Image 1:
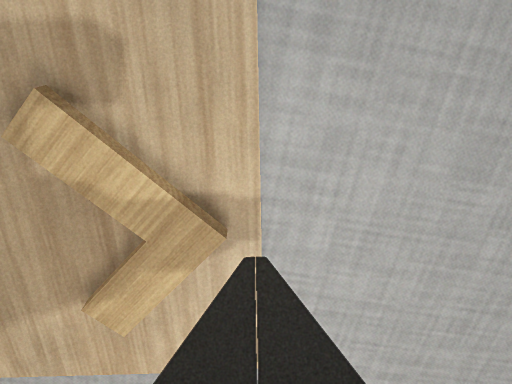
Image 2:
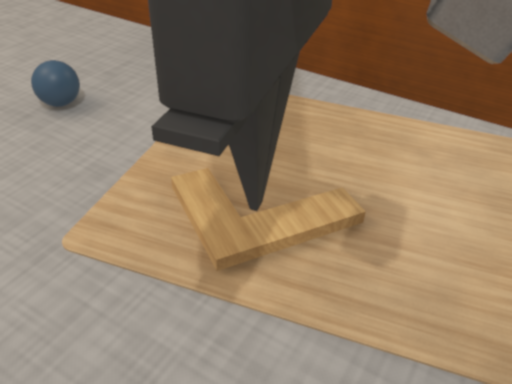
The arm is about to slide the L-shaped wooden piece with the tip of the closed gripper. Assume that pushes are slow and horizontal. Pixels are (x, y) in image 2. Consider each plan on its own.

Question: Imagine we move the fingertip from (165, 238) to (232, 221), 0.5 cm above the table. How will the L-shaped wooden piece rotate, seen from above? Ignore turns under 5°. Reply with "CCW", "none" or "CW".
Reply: none

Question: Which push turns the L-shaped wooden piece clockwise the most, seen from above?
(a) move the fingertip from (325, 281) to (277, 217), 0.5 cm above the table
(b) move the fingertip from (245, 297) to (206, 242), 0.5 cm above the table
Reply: (b)

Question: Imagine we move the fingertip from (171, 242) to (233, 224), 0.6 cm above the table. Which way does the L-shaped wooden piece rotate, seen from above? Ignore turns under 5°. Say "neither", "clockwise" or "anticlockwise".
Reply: neither

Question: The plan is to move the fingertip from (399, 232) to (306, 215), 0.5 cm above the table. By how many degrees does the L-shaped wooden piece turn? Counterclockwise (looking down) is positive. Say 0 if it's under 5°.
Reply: 18

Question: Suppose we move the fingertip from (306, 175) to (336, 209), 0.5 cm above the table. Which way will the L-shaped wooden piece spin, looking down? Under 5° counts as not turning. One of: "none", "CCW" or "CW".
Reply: CW

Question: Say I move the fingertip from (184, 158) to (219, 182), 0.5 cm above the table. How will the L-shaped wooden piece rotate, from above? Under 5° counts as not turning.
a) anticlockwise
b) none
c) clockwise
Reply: b

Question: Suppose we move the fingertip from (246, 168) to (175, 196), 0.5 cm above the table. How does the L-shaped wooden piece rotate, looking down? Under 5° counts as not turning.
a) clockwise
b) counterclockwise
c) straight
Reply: b

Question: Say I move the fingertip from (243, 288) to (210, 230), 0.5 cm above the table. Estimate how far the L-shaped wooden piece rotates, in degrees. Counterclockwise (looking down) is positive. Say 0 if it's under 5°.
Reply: -24

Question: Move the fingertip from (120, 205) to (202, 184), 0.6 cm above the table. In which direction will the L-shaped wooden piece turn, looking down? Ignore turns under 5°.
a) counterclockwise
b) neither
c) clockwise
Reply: c

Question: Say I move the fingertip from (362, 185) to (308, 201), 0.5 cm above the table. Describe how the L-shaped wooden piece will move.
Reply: It slides along with almost no turn.
